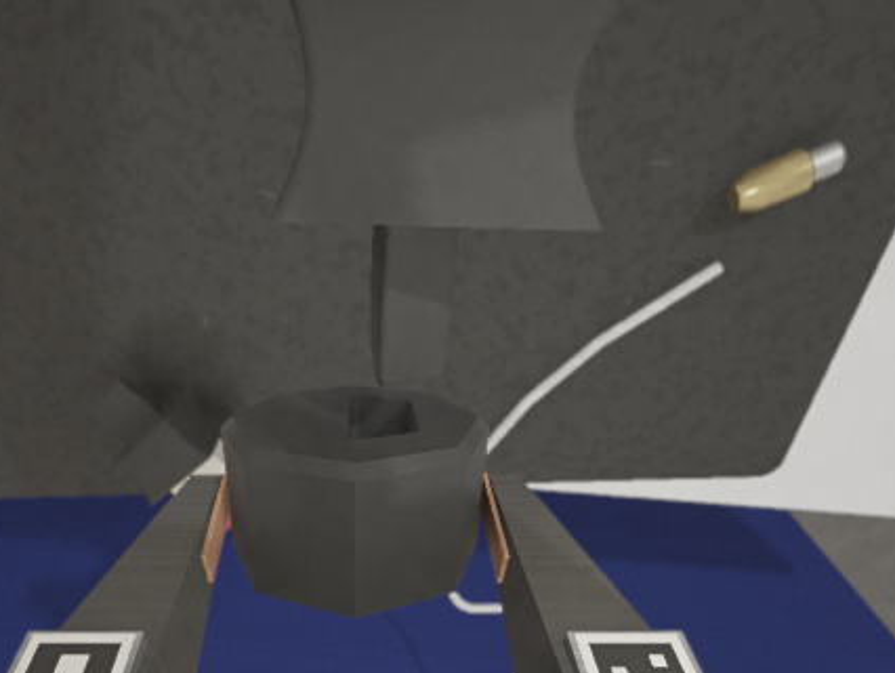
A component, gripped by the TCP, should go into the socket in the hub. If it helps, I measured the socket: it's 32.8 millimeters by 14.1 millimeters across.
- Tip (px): (403, 358)
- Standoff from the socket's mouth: 11.7 mm
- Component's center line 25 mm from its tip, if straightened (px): (408, 225)
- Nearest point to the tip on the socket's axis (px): (382, 359)
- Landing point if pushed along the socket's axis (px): (401, 412)

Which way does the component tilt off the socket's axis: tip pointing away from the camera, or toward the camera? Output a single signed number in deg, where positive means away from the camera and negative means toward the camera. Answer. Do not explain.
7

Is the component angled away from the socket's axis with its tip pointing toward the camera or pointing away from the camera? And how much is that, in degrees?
Away, 7°

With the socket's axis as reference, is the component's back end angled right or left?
Right

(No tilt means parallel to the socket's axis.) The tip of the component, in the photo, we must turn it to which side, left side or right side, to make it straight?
right

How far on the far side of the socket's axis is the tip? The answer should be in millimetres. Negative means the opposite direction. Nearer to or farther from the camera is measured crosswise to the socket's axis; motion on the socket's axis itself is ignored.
0.9

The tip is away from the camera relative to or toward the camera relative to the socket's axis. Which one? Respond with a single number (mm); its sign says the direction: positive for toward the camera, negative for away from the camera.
-0.9
